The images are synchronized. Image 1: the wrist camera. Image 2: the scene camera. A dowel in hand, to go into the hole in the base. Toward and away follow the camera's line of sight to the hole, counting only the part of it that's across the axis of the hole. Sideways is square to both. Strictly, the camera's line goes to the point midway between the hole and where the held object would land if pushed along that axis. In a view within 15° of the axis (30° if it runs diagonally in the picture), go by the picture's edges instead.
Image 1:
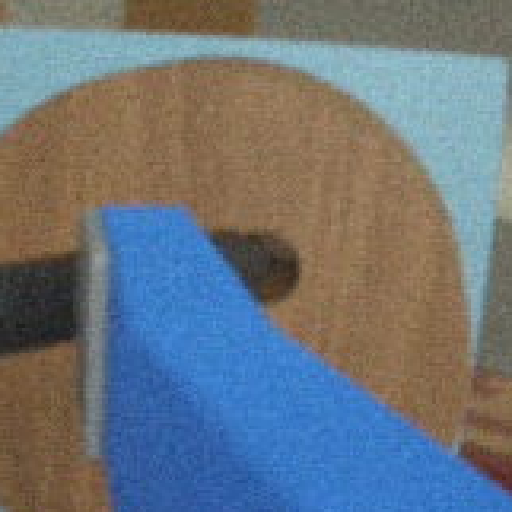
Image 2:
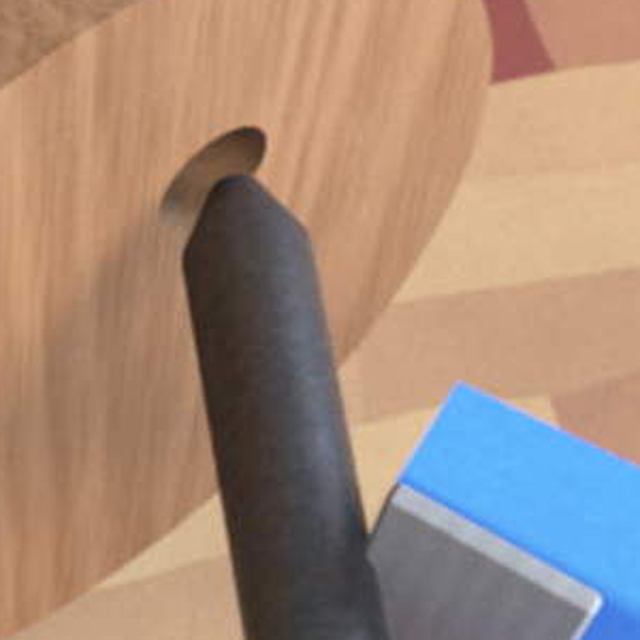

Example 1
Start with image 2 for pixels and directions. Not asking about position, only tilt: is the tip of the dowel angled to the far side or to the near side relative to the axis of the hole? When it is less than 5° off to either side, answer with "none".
Far side
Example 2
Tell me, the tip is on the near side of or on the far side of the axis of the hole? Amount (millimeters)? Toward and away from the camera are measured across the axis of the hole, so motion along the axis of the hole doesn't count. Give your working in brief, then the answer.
Image 2: tip at (235, 190), hole at (213, 178)
Image 1: tip at (258, 260), hole at (262, 268)
Let g be the gap along the axis, d the offset away from image 2's camera, and s the offset to the right in image 2
s ≈ 0.5 mm
In image 2 it looks 1.6 mm out along the axis: 0.9 g + 0.44 d = 1.6
In image 1 it looks -0.9 mm across the axis (right is positive): 0.83 d + 0.56 s = -0.9
Solving: g = 2.5 mm, d = -1.4 mm
So: Near side, 1.4 mm
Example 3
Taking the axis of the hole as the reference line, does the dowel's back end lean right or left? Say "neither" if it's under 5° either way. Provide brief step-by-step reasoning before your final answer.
Tip at (235, 190)
30 mm back along its center line: (301, 557)
If it were straight, that would be at (519, 491)
The difference has a component of 200.9 px left
At about 15.57 px/mm, that's 200.9 / 15.57 = 12.9 mm
Its back end leans asin(12.9 / 30) = 25° that way, so its tip points right
So: Left
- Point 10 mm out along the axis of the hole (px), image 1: (248, 289)
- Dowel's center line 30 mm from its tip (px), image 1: (68, 297)
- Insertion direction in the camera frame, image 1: [0.39, -0.19, 0.90]
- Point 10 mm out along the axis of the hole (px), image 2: (302, 273)
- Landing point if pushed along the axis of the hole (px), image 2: (212, 166)
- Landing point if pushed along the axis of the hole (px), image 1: (262, 255)
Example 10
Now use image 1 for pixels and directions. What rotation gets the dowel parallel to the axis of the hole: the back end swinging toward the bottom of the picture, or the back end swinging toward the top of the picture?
Down
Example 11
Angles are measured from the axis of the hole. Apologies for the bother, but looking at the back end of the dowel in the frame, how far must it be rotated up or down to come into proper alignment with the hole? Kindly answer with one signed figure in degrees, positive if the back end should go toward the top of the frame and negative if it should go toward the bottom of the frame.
-2°
